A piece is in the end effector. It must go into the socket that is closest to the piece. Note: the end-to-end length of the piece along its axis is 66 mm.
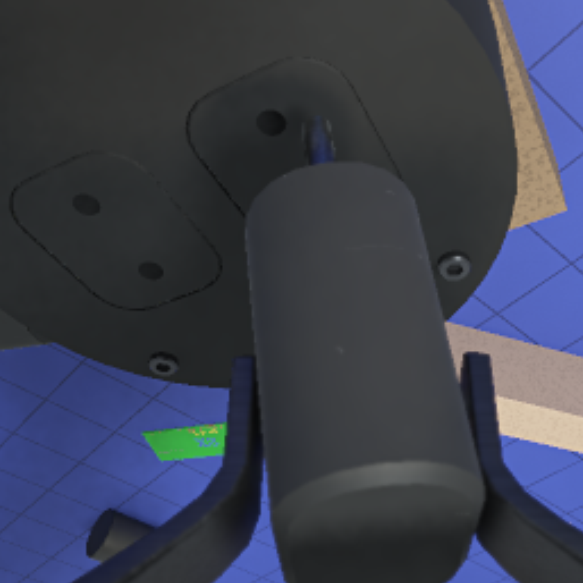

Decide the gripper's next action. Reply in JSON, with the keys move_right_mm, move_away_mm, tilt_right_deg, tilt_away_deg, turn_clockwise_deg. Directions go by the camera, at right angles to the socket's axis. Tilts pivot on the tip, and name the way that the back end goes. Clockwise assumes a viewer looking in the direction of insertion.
{"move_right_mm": -3.3, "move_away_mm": 6.1, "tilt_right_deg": -8, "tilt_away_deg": -2, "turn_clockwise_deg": -25}

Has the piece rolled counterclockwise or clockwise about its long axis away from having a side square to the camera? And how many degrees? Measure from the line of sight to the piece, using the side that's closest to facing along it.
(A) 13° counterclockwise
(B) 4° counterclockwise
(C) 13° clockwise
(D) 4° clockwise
D

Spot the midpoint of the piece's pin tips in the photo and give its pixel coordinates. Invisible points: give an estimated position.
(318, 174)

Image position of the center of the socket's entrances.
(299, 165)

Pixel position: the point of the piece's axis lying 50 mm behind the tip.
(360, 438)

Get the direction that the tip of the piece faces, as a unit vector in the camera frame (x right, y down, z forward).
[-0.13, -0.85, 0.52]

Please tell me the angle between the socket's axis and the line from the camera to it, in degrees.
39°

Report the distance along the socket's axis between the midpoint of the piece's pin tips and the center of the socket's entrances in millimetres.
10 mm

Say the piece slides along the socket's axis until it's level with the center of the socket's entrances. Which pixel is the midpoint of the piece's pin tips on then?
(319, 136)
